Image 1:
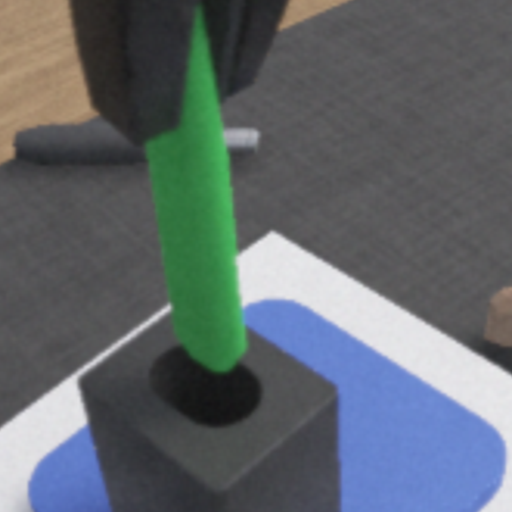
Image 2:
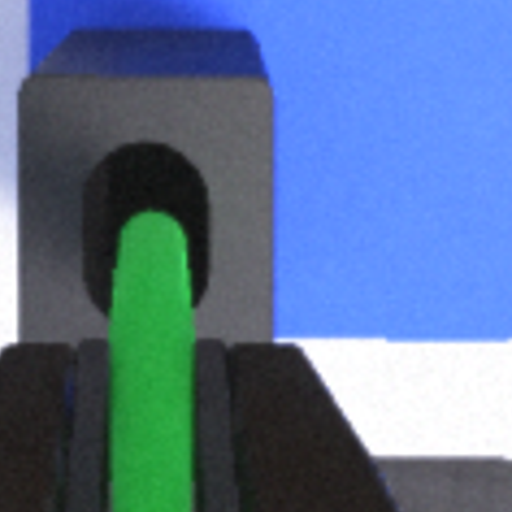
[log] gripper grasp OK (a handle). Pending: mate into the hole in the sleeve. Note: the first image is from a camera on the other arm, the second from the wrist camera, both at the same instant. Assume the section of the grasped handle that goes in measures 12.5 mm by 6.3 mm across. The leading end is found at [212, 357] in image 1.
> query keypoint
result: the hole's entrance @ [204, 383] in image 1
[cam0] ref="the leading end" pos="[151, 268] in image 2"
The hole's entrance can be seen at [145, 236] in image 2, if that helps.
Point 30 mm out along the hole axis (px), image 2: [128, 334]
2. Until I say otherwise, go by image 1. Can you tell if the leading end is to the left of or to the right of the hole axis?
Right
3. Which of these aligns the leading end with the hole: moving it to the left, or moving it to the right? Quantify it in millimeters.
Left, 1.6 mm
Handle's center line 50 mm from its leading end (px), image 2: [151, 460]
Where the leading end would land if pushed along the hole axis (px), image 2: [154, 252]
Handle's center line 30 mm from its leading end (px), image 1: [190, 187]
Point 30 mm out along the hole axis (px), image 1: [183, 230]
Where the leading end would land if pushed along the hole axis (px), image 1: [216, 385]
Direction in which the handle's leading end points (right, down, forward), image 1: [0.02, 0.72, 0.70]
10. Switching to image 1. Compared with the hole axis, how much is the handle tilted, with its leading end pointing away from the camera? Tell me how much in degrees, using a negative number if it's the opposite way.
-4
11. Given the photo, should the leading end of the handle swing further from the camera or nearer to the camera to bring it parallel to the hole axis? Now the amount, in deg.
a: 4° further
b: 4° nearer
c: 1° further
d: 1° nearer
a
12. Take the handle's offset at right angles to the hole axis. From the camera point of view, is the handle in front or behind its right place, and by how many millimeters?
In front, 0.7 mm
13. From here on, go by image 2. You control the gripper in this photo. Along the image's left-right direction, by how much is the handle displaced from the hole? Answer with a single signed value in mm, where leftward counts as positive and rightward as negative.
-0.9 mm
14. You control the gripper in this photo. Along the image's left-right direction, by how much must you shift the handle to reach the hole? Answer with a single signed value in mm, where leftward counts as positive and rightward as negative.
+0.9 mm
